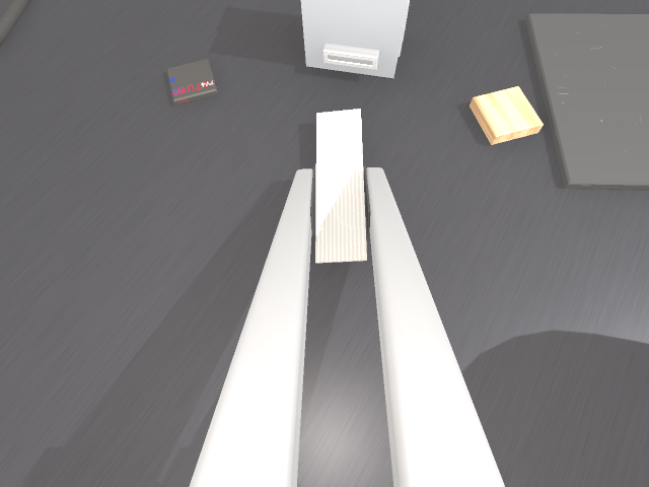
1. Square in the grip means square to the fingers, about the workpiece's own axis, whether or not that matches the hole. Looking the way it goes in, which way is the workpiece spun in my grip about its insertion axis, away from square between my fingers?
Counterclockwise

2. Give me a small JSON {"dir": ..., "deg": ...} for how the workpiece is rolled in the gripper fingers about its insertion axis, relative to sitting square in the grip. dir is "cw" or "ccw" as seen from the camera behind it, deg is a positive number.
{"dir": "ccw", "deg": 6.0}

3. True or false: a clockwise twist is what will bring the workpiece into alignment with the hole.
True

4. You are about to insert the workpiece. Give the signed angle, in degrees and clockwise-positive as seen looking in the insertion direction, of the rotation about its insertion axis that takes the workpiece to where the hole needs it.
+6.6°

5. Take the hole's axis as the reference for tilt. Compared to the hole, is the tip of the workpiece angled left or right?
Left.

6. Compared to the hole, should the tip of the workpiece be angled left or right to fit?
Right.

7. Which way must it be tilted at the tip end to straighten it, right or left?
right

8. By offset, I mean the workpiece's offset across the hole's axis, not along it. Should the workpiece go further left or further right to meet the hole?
left

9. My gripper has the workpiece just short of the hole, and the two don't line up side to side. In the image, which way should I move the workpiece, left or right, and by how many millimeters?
Left, 1 mm

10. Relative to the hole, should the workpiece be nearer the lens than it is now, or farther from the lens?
Nearer
